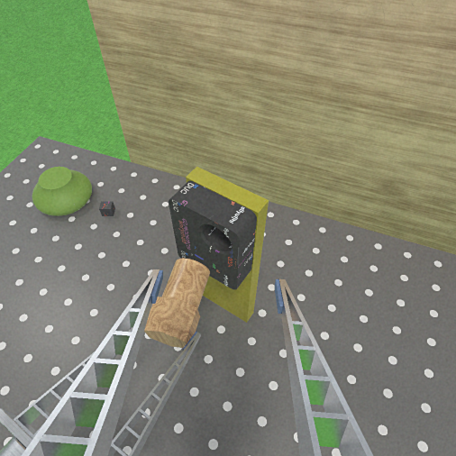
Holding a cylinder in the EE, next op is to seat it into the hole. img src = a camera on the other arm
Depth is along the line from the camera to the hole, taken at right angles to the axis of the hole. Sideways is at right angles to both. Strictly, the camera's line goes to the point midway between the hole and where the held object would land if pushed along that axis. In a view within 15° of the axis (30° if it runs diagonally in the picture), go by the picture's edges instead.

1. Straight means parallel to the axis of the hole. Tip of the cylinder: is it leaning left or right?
Left.
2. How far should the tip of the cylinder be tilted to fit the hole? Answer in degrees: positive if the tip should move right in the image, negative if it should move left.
+19°
